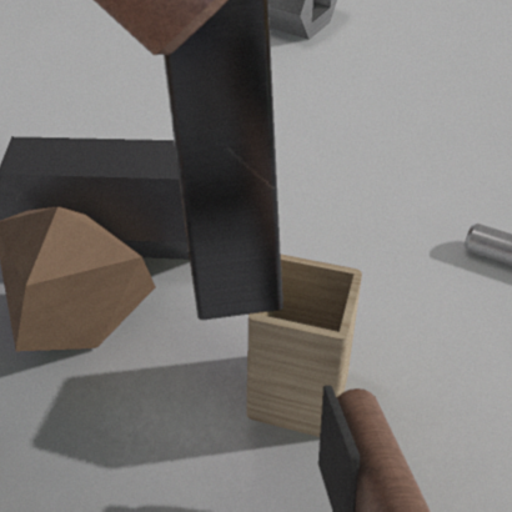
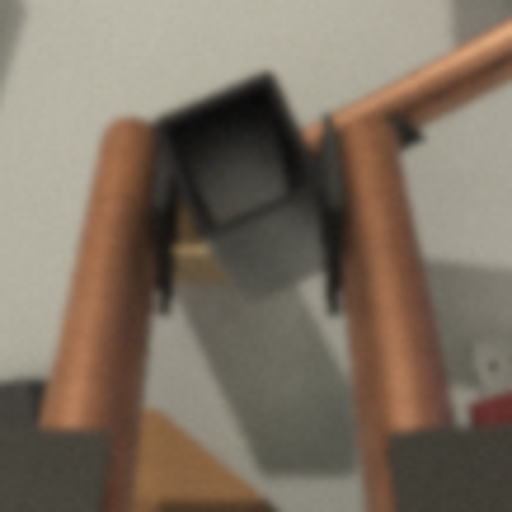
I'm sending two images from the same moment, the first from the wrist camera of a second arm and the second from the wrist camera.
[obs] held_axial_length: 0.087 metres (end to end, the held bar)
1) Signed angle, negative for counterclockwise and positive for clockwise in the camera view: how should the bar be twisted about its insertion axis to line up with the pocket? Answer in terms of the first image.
23°
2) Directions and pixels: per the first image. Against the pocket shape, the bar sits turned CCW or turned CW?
CCW
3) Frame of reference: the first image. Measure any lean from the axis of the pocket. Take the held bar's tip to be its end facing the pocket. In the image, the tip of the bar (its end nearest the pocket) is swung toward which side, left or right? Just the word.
right
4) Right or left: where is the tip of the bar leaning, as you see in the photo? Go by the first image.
right
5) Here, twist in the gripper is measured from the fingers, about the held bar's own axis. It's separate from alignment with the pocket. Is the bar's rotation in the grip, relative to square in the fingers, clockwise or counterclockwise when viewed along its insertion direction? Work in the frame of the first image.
Counterclockwise
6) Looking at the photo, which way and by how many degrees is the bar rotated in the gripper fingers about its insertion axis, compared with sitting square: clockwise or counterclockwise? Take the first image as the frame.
counterclockwise, 24°
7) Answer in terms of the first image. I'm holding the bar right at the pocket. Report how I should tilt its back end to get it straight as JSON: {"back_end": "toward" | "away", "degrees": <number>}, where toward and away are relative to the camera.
{"back_end": "toward", "degrees": 4}
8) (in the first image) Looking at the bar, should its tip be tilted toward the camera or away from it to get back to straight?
away
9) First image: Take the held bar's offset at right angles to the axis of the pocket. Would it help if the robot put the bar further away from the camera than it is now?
Yes
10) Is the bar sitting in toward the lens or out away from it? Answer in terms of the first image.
in
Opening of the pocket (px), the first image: (306, 293)
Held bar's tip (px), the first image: (235, 286)
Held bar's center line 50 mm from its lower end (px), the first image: (211, 29)
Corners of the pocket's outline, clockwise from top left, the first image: (275, 258), (354, 273), (339, 332), (256, 314)
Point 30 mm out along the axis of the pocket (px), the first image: (316, 172)
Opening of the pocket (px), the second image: (207, 206)
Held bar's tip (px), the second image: (270, 251)
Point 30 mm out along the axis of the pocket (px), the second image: (201, 161)
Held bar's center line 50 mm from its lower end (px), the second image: (255, 207)
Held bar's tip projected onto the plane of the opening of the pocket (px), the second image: (269, 262)
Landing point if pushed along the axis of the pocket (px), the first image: (235, 325)
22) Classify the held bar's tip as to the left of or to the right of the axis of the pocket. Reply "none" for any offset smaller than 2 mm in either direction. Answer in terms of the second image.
Right
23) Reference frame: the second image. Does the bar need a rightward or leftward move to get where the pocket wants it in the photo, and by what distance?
Leftward, 11.6 mm
